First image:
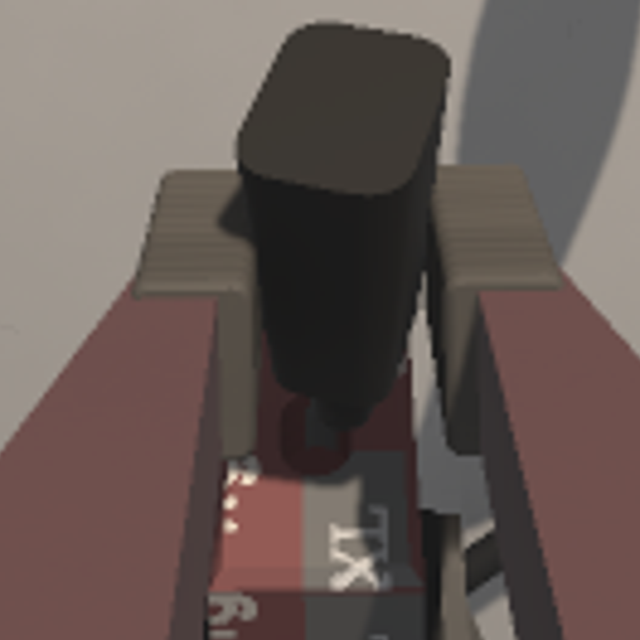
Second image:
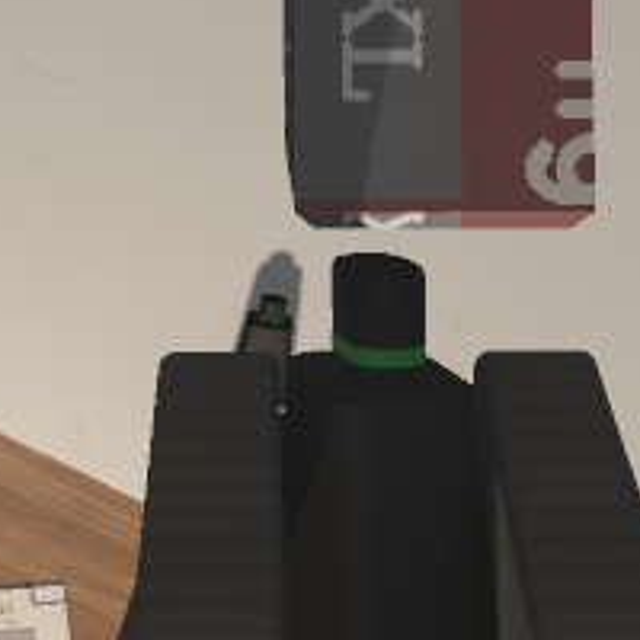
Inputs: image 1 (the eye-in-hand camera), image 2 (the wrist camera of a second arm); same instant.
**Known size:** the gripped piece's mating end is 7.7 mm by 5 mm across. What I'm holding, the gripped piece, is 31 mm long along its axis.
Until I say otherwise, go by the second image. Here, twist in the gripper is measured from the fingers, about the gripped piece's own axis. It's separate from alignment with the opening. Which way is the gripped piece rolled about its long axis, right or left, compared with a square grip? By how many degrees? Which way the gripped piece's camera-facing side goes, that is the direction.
17.0° right

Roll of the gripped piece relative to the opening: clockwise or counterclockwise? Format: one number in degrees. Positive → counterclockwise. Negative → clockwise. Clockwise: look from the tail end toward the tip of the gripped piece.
-16.5

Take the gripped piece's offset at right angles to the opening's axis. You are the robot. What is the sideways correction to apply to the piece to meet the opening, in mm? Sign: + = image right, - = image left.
+2.6 mm

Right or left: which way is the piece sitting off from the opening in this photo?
left

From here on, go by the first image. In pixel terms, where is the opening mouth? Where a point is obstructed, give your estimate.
[315, 433]

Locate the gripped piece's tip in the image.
[347, 395]

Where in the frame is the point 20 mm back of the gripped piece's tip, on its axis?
[346, 215]

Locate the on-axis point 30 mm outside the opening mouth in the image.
[309, 160]

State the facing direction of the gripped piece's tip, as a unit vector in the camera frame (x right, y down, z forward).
[0.00, 0.83, 0.55]

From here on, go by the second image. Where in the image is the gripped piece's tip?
[377, 263]

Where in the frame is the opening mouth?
[417, 193]

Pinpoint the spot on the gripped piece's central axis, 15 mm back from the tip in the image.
[379, 502]

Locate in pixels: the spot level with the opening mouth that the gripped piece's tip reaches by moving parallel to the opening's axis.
[376, 193]

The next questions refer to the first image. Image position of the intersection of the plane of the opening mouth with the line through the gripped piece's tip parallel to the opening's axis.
[347, 431]

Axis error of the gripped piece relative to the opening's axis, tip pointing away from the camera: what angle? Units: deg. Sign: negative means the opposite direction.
0.4

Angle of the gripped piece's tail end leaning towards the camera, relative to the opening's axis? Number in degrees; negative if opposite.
0.4
